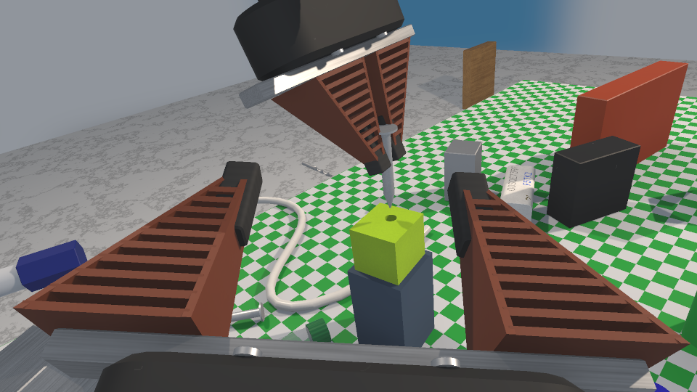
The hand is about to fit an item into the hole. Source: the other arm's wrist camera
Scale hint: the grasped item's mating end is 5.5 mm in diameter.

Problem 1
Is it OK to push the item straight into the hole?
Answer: Yes. It's lined up and straight, so guide it straight in.

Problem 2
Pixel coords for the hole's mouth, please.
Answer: (390, 217)

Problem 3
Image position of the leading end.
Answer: (390, 207)

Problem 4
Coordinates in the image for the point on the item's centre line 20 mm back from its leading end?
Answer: (387, 171)

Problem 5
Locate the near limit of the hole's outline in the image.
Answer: (391, 221)

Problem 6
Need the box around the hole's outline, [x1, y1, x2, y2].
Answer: [384, 214, 396, 221]

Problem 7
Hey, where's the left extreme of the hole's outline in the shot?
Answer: (384, 218)

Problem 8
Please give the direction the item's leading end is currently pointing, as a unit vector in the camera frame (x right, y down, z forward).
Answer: [0.12, 0.87, 0.48]

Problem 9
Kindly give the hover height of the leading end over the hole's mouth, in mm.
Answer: 6.2

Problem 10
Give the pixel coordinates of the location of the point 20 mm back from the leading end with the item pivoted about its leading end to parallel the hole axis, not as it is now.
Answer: (387, 171)

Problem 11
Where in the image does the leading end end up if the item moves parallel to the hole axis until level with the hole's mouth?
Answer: (391, 218)
